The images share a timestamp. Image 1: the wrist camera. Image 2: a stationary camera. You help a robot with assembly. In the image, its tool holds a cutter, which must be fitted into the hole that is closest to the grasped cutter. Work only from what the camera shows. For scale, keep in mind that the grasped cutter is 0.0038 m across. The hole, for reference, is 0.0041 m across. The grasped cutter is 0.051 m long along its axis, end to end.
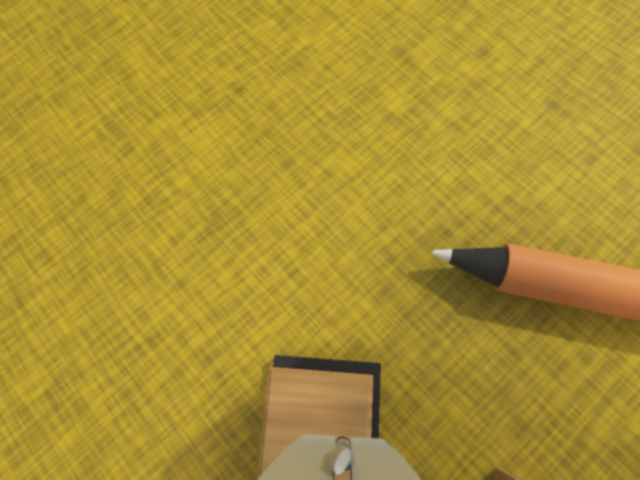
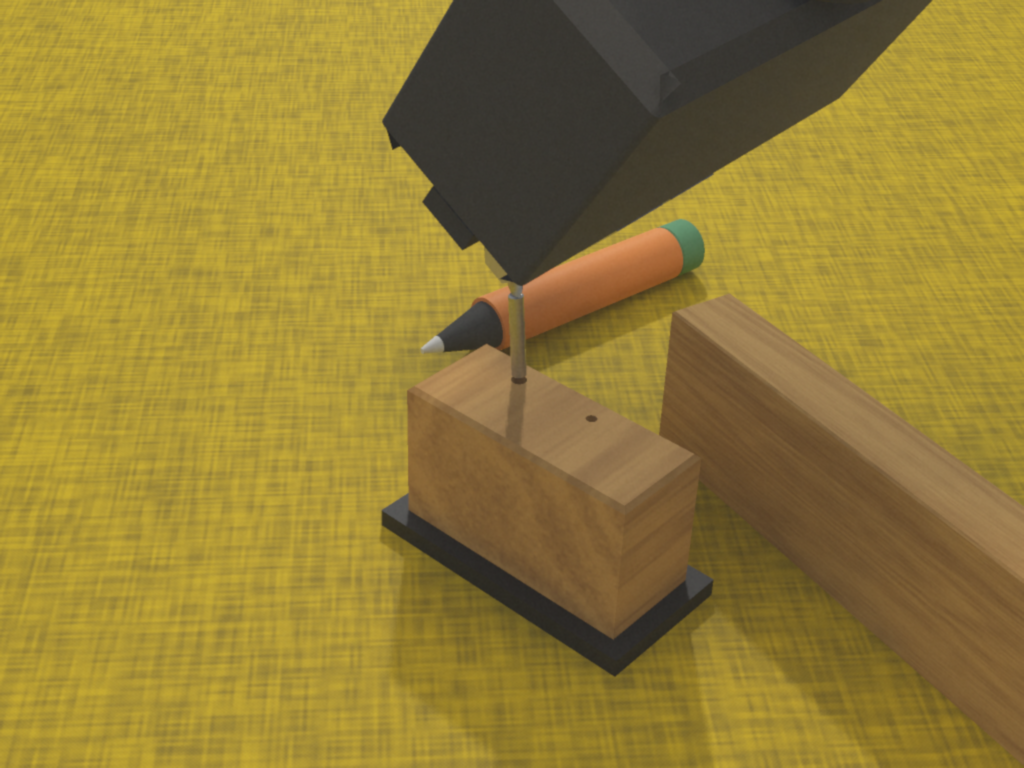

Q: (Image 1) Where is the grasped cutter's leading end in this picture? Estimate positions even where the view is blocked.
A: [342, 445]

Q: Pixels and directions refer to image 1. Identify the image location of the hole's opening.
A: [342, 445]

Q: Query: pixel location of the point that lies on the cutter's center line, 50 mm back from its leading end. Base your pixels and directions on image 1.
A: [342, 460]

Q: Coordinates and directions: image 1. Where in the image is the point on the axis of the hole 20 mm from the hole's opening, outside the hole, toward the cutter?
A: [341, 458]

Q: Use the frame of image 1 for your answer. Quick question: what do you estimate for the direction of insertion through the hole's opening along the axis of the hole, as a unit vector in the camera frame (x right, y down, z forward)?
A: [0.07, 0.30, 0.95]

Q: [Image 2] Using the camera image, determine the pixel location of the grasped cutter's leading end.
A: [519, 375]

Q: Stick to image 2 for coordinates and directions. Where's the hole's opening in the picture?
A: [518, 379]

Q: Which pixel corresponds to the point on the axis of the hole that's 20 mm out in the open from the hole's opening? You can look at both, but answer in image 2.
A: [521, 312]

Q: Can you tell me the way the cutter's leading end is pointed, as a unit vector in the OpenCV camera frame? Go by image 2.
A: [0.04, 0.85, 0.52]

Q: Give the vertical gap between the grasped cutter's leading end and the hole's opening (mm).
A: 1.3 mm

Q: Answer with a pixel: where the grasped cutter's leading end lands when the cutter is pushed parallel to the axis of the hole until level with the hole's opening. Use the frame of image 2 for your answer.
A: [518, 379]

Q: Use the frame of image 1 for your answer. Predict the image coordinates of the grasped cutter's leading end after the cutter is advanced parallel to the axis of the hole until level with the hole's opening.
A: [342, 445]

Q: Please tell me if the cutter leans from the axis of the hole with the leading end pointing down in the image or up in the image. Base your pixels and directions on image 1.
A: Down

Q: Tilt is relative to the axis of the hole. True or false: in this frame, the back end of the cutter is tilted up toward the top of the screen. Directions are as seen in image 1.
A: True
